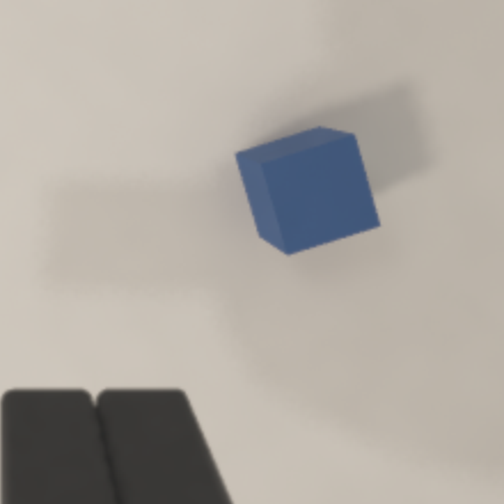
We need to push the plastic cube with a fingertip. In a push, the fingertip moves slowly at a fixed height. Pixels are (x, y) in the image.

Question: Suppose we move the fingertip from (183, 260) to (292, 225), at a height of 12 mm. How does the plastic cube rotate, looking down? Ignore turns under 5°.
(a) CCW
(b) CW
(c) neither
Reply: a
